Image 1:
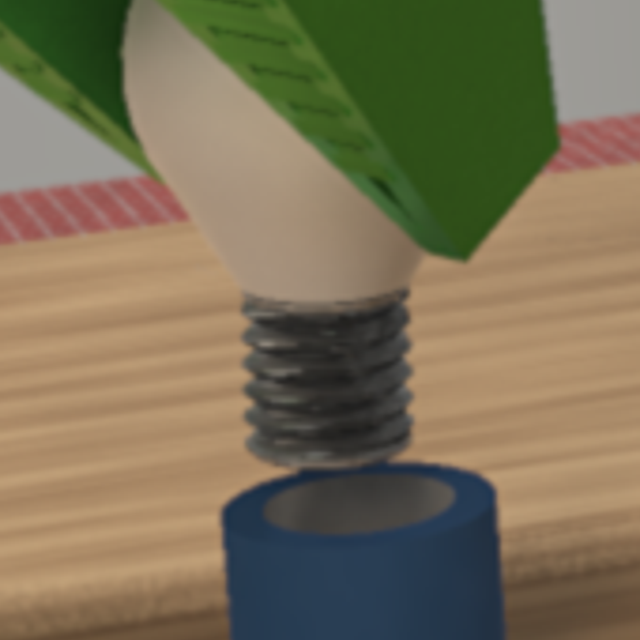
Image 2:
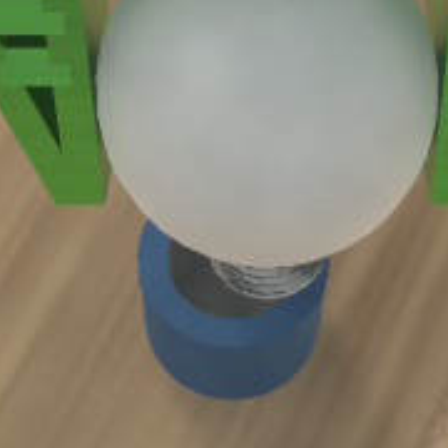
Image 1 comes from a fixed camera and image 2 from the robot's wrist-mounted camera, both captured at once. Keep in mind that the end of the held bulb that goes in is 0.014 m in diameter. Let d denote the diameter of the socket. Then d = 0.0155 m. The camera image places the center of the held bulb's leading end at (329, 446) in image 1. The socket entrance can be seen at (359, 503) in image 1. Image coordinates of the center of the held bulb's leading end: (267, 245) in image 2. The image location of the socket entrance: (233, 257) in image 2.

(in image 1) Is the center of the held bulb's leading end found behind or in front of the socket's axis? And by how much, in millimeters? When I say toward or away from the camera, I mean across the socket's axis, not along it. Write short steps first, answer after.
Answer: Image 1: bottom at (329, 446), socket at (359, 503)
Image 2: bottom at (267, 245), socket at (233, 257)
Let g be the gap along the axis, d the offset away from image 1's camera, and s the offset to the right in image 1
s ≈ -2.0 mm
In image 1 it looks 4.8 mm out along the axis: 0.95 g + 0.3 d = 4.8
In image 2 it looks 3.8 mm across the axis (right is positive): 0.8 d - 0.6 s = 3.8
Solving: g = 4.0 mm, d = 3.2 mm
Answer: behind, 3.2 mm
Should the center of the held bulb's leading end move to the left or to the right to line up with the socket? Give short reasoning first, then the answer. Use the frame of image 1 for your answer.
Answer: Bottom at (329, 446), socket at (359, 503)
Gap along the axis ≈ 4.0 mm
Pushed straight in, it lands at (333, 493)
Its miss has a component of 24.7 px to the left
Scale that way ≈ 12.42 px/mm
Offset = 24.7 / 12.42 = 2.0 mm
Answer: right
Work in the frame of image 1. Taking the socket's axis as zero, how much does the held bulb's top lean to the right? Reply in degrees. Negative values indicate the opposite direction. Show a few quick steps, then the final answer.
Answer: Bottom at (329, 446)
20 mm back along its center line: (323, 207)
If it were straight, that would be at (312, 207)
The difference has a component of 10.9 px to the right
At about 12.56 px/mm, that's 10.9 / 12.56 = 0.9 mm
Its top leans asin(0.9 / 20) = 3° that way, so its bottom points to the left
Answer: 3
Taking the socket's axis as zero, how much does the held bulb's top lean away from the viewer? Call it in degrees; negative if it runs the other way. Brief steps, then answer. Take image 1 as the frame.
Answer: If it were straight, the held bulb would be seen about 73° from end-on
It's seen about 73° from end-on
Its top leans 73 - 73 = 0°
Answer: 0
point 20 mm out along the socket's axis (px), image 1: (341, 263)
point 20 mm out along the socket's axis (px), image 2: (235, 170)
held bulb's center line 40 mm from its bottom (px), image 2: (267, 43)
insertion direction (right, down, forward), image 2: [-0.04, 0.29, 0.96]
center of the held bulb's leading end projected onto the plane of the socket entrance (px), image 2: (266, 261)
